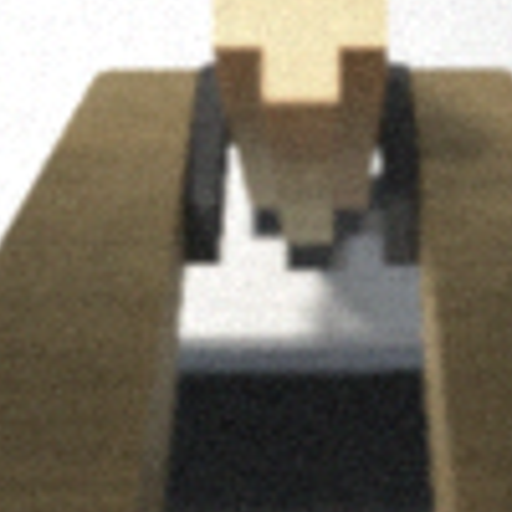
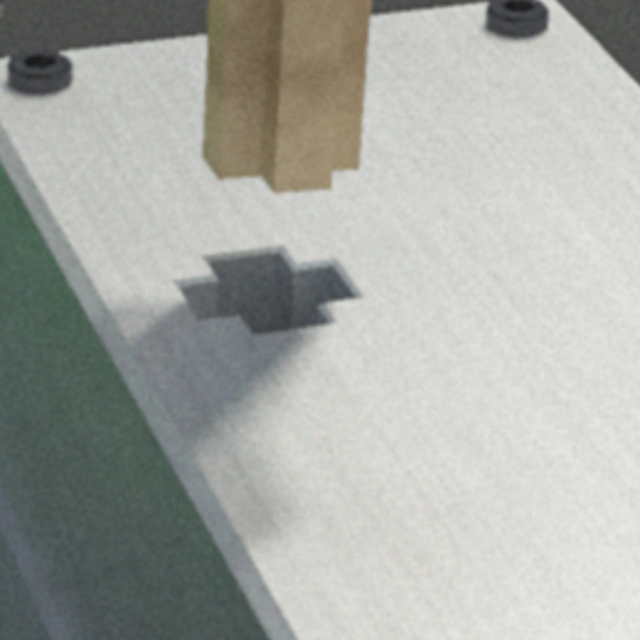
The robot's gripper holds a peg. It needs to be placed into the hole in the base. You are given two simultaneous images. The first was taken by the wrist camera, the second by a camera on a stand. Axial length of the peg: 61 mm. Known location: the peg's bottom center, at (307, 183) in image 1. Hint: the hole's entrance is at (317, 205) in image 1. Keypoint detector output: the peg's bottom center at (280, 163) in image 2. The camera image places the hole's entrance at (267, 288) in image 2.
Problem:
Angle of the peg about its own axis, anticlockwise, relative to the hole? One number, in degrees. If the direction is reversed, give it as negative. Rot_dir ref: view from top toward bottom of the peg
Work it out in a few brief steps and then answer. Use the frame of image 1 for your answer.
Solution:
Across its bottom, its midline runs from (248, 183) to (366, 183)
Matched to the hole, that would run from (248, 184) to (366, 182)
So it's rolled about 1° clockwise
So: -1

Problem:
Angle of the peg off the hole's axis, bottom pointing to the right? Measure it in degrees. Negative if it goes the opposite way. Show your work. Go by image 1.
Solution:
Bottom at (307, 183)
50 mm back along its center line: (301, 54)
If it were straight, that would be at (346, 99)
The difference has a component of 44.4 px to the left
At about 17.36 px/mm, that's 44.4 / 17.36 = 2.6 mm
Its top leans asin(2.6 / 50) = 3° that way, so its bottom points to the right
So: 3

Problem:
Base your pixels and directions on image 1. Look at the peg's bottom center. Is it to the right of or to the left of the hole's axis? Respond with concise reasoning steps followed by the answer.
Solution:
Bottom at (307, 183), hole at (317, 205)
Gap along the axis ≈ 8.3 mm
Pushed straight in, it lands at (303, 193)
Its miss has a component of 14.6 px to the left
Scale that way ≈ 11.91 px/mm
Offset = 14.6 / 11.91 = 1.2 mm
So: left

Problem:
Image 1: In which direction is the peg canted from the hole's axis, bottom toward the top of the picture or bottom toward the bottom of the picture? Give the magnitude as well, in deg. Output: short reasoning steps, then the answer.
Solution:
Bottom at (307, 183)
50 mm back along its center line: (301, 54)
If it were straight, that would be at (346, 99)
The difference has a component of 44.4 px toward the top of the picture
At about 17.2 px/mm, that's 44.4 / 17.2 = 2.6 mm
Its top leans asin(2.6 / 50) = 3° that way, so its bottom points toward the bottom of the picture
So: down, 3 degrees

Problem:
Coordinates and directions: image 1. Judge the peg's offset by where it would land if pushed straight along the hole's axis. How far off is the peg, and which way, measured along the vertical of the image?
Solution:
1.1 mm toward the top

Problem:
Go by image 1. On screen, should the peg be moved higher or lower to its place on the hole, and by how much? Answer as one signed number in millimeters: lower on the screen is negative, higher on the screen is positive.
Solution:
-1.1 mm
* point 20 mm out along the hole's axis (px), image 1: (330, 182)
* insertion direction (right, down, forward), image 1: [-0.05, 0.12, 0.99]
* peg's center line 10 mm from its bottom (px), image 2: (289, 15)
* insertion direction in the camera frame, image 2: [-0.01, 0.85, 0.53]
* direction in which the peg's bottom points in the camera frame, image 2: [-0.04, 0.88, 0.48]
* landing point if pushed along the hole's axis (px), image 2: (278, 278)

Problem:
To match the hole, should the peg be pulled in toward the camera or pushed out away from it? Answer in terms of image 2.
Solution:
Pulled in

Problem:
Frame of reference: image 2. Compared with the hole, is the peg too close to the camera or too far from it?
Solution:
Too far
